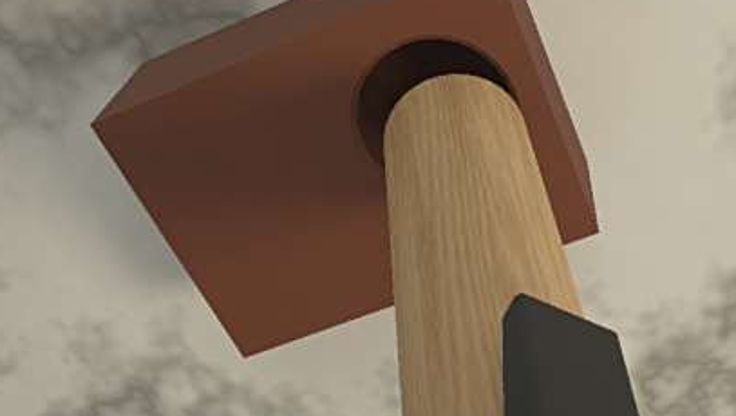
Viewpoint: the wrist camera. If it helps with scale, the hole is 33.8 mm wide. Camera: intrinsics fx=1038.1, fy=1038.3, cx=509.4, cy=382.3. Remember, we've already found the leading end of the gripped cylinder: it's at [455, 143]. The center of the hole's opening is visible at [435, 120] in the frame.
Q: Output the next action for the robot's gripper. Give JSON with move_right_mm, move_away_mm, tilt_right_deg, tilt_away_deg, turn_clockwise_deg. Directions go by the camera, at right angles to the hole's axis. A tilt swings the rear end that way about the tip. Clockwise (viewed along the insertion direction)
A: {"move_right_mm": -4.7, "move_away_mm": -1.8, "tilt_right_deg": -7, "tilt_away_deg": -3, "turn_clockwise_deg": 0}
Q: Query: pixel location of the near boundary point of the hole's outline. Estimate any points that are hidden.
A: [444, 41]
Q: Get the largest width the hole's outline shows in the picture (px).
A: 160
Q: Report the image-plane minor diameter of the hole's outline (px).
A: 151
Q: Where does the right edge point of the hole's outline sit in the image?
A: [514, 130]
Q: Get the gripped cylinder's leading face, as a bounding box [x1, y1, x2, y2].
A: [383, 74, 526, 206]
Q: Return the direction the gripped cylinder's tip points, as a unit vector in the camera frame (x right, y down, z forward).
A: [-0.12, -0.63, 0.77]
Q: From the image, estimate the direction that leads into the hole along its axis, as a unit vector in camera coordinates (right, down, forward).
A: [-0.01, -0.58, 0.82]
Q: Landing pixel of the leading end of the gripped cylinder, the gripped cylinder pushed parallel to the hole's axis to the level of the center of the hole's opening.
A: [456, 131]
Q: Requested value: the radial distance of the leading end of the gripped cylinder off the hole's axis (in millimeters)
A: 5.1
